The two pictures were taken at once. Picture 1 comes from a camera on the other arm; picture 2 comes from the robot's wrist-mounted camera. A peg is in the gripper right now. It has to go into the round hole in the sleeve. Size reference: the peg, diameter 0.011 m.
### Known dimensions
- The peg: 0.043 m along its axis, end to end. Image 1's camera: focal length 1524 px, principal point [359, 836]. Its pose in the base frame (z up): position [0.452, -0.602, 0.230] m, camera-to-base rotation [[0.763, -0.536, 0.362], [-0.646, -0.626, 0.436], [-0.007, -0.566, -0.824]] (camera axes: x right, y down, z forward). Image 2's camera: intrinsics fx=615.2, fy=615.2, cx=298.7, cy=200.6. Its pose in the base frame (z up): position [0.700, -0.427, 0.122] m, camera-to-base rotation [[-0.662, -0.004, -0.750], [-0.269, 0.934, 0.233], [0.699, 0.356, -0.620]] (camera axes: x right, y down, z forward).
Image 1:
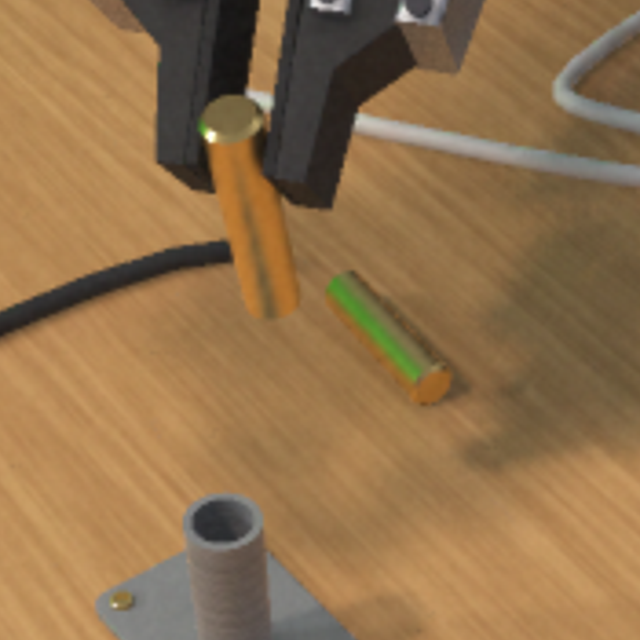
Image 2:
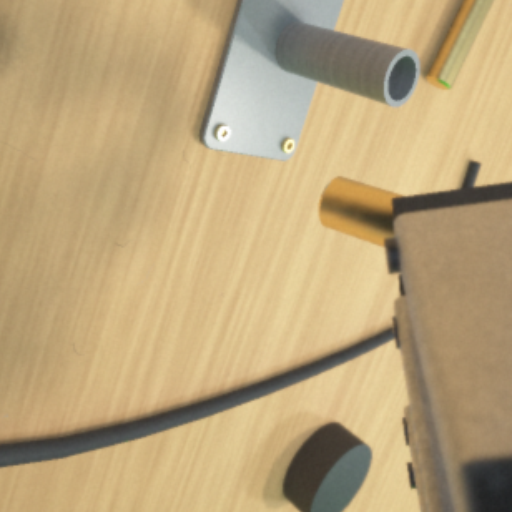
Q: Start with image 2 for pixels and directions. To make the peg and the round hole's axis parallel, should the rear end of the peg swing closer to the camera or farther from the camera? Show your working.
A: If it were straight, the peg would be seen about 54° from end-on
It's seen about 65° from end-on
Its rear end leans 65 - 54 = 11° farther from the camera, so its tip points closer to the camera
Answer: Closer
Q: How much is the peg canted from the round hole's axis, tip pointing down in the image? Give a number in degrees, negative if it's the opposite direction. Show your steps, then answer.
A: Tip at [329, 200]
10 mm back along its center line: [372, 214]
If it were straight, that would be at [366, 218]
The difference has a component of 4.7 px up in the image
At about 4.97 px/mm, that's 4.7 / 4.97 = 0.9 mm
Its rear end leans asin(0.9 / 10) = 5° that way, so its tip points down in the image
Answer: 5
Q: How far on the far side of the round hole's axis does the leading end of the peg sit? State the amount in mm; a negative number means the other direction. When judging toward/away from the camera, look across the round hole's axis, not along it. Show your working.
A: Image 2: tip at [329, 200], round hole at [402, 78]
Image 1: tip at [274, 301], round hole at [222, 521]
Let g be the gap along the axis, d the offset away from image 2's camera, and s the offset downward in image 2
s ≈ 31.7 mm
In image 2 it looks -6.8 mm out along the axis: 0.83 g + 0.55 d - 0.07 s = -6.8
In image 1 it looks 14.4 mm across the axis (right is positive): -0.9 d - 0.44 s = 14.4
Solving: g = 15.4 mm, d = -31.5 mm
Answer: -31.5
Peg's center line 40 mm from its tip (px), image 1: [233, 130]
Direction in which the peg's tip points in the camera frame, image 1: [0.12, 0.40, 0.91]
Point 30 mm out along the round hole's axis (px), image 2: [509, 109]
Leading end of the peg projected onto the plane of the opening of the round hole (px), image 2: [279, 176]
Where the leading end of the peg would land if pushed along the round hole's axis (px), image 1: [278, 366]
